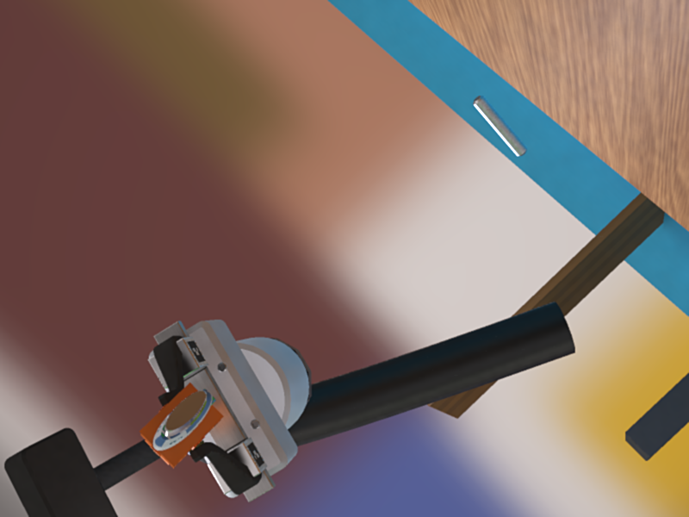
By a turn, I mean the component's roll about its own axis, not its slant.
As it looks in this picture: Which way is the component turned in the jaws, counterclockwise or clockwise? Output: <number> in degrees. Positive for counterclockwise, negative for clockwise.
+14
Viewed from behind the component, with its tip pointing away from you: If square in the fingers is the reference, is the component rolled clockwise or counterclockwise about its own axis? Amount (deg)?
Clockwise, 14°
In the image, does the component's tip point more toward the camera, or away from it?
Toward
